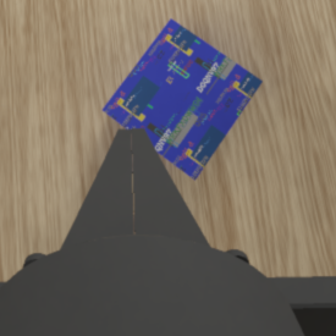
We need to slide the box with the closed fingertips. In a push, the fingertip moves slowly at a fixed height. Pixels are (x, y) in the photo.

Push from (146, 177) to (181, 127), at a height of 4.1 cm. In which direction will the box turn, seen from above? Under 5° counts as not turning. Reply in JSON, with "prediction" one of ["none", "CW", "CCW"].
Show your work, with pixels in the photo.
In the photo, it goes mostly up.
The center of mass is at (175, 101).
The push's line passes right of the center of mass.
Pushing up, right of the center of mass, turns it counterclockwise.
Answer: {"prediction": "CCW"}
